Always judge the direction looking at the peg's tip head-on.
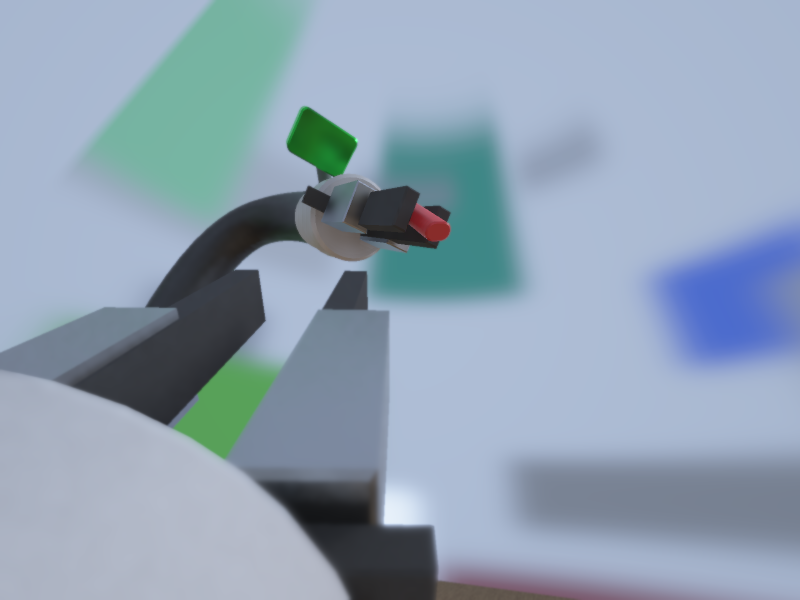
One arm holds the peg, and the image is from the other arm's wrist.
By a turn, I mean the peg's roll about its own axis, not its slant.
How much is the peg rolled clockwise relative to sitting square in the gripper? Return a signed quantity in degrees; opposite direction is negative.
-26
